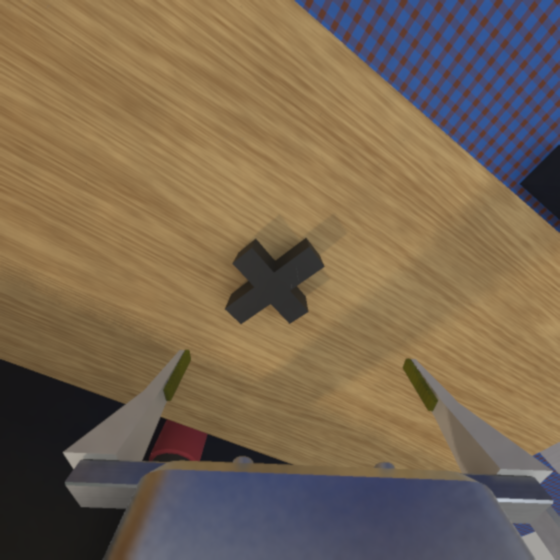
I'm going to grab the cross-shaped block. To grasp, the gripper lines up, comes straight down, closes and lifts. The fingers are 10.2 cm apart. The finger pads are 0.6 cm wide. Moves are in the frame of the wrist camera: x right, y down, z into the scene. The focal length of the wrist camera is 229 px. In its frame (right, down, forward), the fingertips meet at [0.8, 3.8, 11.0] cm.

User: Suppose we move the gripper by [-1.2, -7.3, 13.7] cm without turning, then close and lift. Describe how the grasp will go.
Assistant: A finger catches its edge, and pushes it aside.

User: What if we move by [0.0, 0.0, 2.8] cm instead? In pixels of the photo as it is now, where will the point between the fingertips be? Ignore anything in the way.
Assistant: [293, 342]

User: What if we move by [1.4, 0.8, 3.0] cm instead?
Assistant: [317, 355]

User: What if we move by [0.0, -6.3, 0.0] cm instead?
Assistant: [297, 227]

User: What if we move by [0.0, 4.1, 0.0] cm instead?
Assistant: [297, 443]
